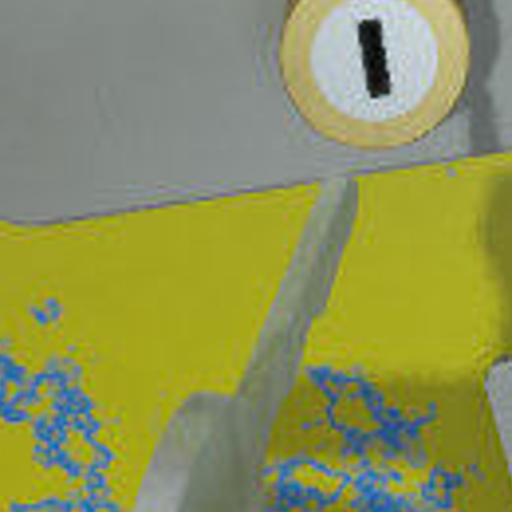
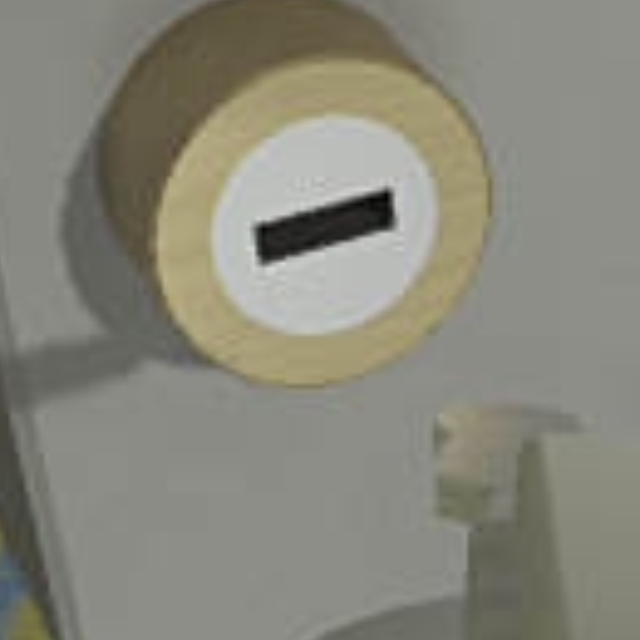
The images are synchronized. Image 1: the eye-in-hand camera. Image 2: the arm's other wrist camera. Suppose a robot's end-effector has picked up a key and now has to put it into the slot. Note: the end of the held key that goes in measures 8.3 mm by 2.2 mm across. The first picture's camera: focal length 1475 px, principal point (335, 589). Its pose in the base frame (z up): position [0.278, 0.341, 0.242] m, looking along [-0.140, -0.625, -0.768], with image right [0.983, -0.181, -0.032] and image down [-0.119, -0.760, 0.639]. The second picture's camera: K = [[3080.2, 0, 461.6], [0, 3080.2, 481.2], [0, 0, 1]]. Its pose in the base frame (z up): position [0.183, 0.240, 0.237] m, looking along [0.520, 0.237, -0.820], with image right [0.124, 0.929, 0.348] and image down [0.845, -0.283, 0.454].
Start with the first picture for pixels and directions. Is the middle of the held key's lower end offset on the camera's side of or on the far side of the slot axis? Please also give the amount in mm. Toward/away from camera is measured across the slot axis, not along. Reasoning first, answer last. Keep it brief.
The first picture: leading end at (347, 190), slot at (374, 59)
The second picture: leading end at (484, 422), slot at (325, 226)
Let g be the gap along the axis, d the offset away from the first picture's camera, and s the offset to the right in the first picture
s ≈ -2.2 mm
In the first picture it looks 12.2 mm out along the axis: 0.34 g + 0.94 d + 0.02 s = 12.2
In the second picture it looks 13.0 mm out along the axis: 0.49 g - 0.54 d + 0.68 s = 13.0
Solving: g = 31.4 mm, d = 1.7 mm
=> far side, 1.7 mm

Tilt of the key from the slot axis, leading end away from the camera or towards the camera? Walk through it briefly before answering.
Leading end at (347, 190)
30 mm back along its center line: (259, 408)
If it were straight, that would be at (338, 347)
The difference has a component of 75.2 px away from the camera
At about 10.15 px/mm, that's 75.2 / 10.15 = 7.4 mm
Its back end leans asin(7.4 / 30) = 14° that way, so its leading end points towards the camera
=> towards

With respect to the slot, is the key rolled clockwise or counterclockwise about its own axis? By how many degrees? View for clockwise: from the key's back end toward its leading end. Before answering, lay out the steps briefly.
Across its leading end, its midline runs from (336, 189) to (358, 192)
Matched to the slot, that would run from (337, 190) to (357, 190)
So it's rolled about 10° clockwise
=> clockwise, 10 degrees

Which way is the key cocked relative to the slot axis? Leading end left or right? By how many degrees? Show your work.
Leading end at (347, 190)
30 mm back along its center line: (259, 408)
If it were straight, that would be at (338, 347)
The difference has a component of 78.4 px left
At about 11.81 px/mm, that's 78.4 / 11.81 = 6.6 mm
Its back end leans asin(6.6 / 30) = 13° that way, so its leading end points right
=> right, 13 degrees
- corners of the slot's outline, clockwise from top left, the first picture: (355, 21), (380, 17), (392, 95), (368, 99)
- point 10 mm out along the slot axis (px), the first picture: (373, 92)
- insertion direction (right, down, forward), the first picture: [0.03, -0.64, 0.77]
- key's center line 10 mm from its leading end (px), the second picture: (509, 471)
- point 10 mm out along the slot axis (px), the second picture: (379, 293)
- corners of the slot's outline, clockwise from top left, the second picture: (251, 225), (391, 186), (397, 227), (258, 266)
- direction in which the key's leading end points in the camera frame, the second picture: [-0.11, -0.26, 0.96]
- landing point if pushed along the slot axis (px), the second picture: (300, 194)
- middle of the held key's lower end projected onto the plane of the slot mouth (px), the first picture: (354, 73)

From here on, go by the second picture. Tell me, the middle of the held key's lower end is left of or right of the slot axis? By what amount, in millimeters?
left, 1.5 mm

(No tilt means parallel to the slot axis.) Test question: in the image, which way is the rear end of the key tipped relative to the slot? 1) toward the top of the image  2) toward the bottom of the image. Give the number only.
1
